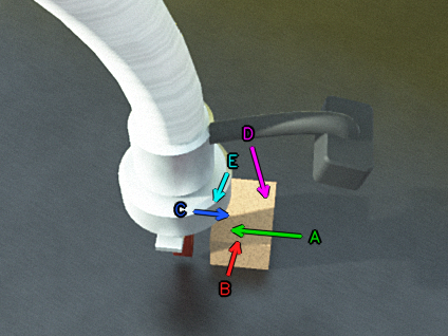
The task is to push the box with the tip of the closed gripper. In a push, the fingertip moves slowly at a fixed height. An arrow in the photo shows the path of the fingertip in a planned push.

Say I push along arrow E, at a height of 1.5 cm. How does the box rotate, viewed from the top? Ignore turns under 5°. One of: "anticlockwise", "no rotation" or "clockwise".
anticlockwise

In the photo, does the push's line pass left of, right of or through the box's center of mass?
Left of it
